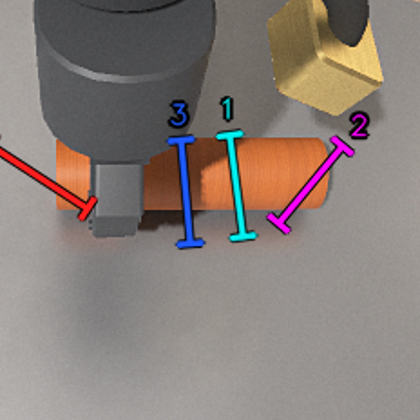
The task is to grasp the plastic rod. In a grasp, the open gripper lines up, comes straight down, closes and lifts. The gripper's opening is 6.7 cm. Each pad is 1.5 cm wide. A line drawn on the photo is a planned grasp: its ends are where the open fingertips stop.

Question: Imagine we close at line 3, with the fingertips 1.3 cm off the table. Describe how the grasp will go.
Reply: It's held firmly, and lifts cleanly.
